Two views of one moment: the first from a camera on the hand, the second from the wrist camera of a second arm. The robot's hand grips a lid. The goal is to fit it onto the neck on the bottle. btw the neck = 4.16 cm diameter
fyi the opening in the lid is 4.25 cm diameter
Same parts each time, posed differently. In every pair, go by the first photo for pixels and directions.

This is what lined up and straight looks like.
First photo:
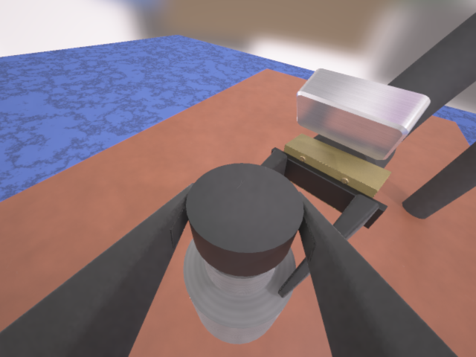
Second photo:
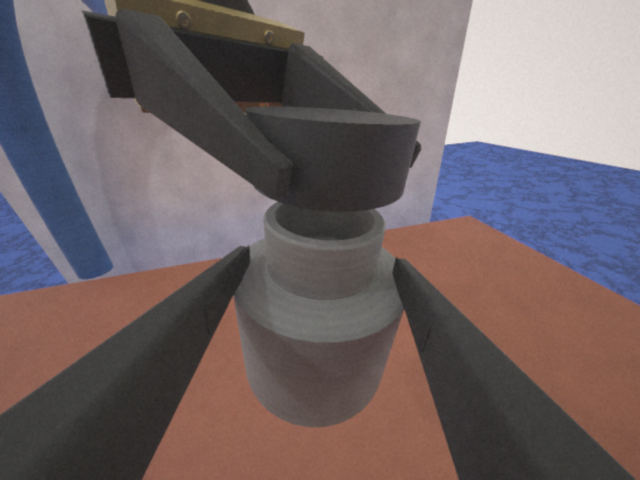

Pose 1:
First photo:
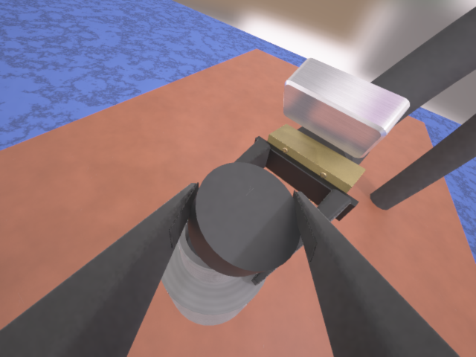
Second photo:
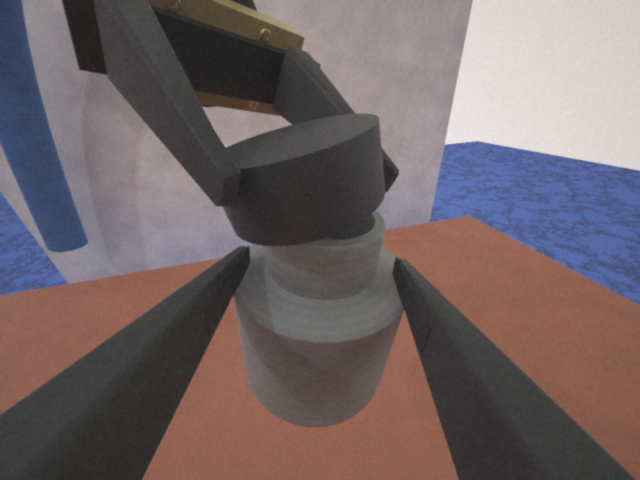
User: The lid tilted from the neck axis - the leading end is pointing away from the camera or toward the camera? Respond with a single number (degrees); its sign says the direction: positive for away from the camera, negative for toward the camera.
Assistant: 7
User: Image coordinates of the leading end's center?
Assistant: (236, 223)
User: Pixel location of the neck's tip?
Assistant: (219, 228)
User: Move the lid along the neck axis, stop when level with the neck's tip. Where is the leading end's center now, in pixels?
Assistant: (234, 229)
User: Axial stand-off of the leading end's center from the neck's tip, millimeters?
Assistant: 6.6 mm
